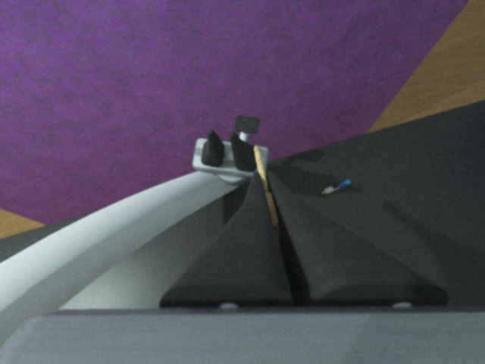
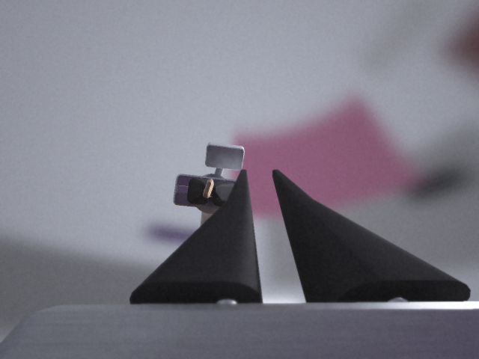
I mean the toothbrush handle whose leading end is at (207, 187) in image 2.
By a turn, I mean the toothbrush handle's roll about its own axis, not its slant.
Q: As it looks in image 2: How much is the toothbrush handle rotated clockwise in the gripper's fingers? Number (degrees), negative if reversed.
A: 13
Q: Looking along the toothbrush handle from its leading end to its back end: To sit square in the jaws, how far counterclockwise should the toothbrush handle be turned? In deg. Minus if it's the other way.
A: 13
